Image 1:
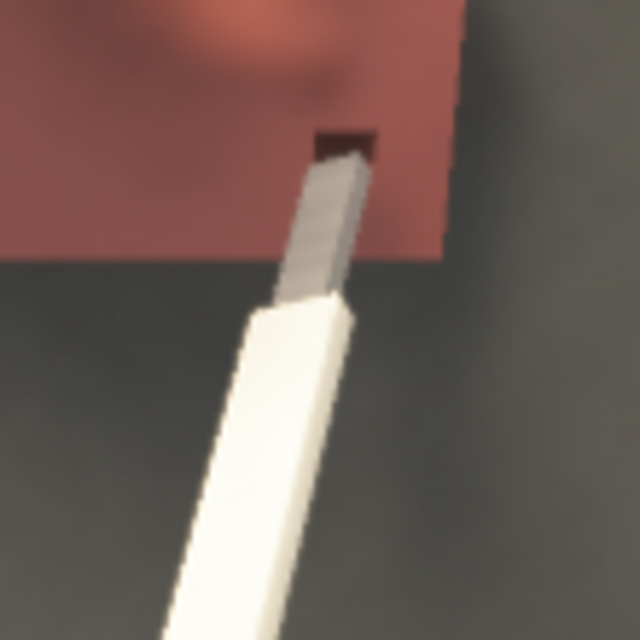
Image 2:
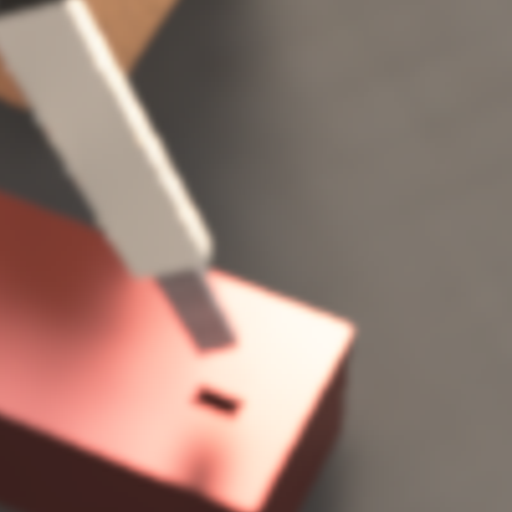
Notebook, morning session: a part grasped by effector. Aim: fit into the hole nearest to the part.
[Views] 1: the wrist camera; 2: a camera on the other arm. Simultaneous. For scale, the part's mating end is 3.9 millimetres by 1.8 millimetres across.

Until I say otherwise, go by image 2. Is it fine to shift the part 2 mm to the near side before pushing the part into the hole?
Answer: Not yet. Swing the part's rear end 17° right and 8° to the far side, pivoting on its tip. Roll it 28° clockwise, as seen from its rear end. Then make that move, and push it straight in.
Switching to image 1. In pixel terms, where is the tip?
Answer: (340, 168)
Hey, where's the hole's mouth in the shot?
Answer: (344, 146)
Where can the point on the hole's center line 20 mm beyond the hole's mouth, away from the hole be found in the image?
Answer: (361, 305)
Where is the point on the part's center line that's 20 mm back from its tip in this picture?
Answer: (284, 388)
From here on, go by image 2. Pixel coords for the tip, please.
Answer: (219, 344)
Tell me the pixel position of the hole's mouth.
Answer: (217, 401)
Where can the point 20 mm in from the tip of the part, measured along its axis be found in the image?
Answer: (147, 217)
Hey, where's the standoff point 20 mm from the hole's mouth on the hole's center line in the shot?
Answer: (220, 250)
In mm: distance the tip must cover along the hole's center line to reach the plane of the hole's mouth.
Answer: 6 mm
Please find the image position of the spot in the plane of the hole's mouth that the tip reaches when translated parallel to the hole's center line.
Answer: (218, 385)
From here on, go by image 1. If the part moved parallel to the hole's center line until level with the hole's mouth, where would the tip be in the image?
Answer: (336, 126)
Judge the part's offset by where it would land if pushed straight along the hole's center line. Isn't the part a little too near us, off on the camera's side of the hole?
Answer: Yes
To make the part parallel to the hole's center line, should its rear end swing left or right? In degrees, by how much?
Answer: Right, 14°
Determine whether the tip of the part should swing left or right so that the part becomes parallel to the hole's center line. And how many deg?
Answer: Left, 14°
